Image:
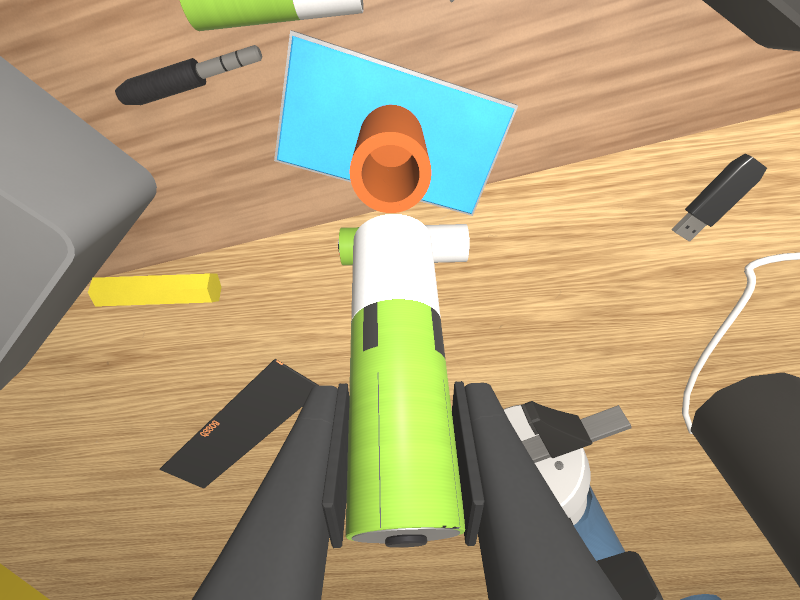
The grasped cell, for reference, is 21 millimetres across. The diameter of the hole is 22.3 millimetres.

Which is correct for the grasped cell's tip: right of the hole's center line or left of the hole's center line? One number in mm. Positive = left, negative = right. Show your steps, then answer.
Tip at (392, 241), hole at (390, 174)
Gap along the axis ≈ 58.6 mm
Pushed straight in, it lands at (392, 173)
Its miss has a component of 2.3 px right
Scale that way ≈ 2.6 px/mm
Offset = 2.3 / 2.6 = 0.9 mm
=> -0.9
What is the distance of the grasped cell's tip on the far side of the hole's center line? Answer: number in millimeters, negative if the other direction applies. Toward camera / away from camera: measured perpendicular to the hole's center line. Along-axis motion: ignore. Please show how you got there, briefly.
Tip at (392, 241), hole at (390, 174)
Gap along the axis ≈ 58.6 mm
Pushed straight in, it lands at (392, 173)
Its miss has a component of 1.7 px towards the camera
Scale that way ≈ 2.58 px/mm
Offset = 1.7 / 2.58 = 0.7 mm
=> -0.7
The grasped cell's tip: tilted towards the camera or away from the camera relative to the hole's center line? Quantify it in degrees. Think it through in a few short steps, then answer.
If it were straight, the grasped cell would be seen about 27° from end-on
It's seen about 47° from end-on
Its tail end leans 47 - 27 = 20° away from the camera, so its tip points towards the camera
=> 20° towards
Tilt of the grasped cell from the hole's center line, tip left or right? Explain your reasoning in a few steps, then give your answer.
Tip at (392, 241)
50 mm back along its center line: (400, 424)
If it were straight, that would be at (391, 372)
The difference has a component of 11.2 px right
At about 5.34 px/mm, that's 11.2 / 5.34 = 2.1 mm
Its tail end leans asin(2.1 / 50) = 2° that way, so its tip points left
=> Left
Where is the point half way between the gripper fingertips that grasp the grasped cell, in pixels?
(401, 404)
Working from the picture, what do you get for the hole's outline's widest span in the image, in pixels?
58
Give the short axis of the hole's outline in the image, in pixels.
57
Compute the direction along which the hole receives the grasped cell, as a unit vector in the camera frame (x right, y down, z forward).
[-0.01, -0.56, 0.83]
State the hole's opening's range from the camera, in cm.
17.0 cm
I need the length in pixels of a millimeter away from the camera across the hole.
2.6
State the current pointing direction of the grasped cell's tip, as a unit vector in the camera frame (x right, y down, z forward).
[-0.04, -0.82, 0.58]
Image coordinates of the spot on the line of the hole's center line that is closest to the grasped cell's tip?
(389, 243)
